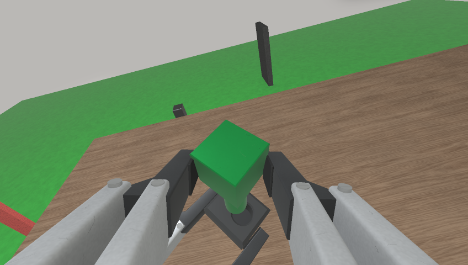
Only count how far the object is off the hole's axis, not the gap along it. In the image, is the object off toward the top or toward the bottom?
Top

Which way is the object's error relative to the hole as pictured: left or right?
Left

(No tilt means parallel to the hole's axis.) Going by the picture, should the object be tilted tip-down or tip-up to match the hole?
tip-up

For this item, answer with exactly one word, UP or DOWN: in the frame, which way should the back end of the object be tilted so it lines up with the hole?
DOWN

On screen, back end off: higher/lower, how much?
Higher, 3°

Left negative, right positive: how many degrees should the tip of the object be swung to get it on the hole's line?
-4°

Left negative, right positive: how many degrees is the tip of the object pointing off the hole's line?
4°
